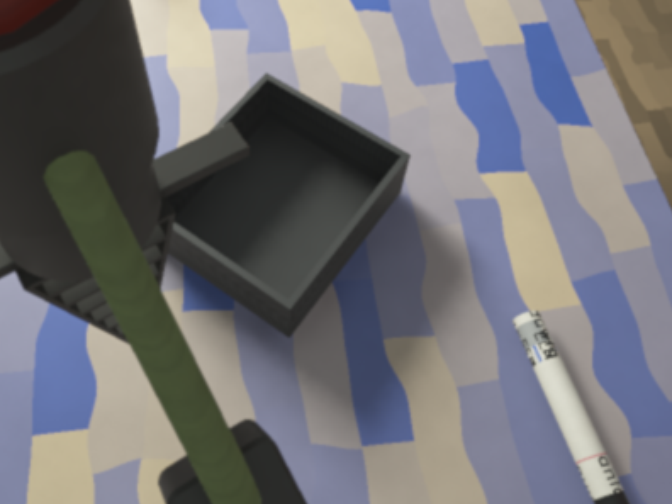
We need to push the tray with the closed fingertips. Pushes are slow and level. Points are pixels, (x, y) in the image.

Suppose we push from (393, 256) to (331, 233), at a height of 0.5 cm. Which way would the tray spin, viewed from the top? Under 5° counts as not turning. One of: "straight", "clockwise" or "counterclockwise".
straight
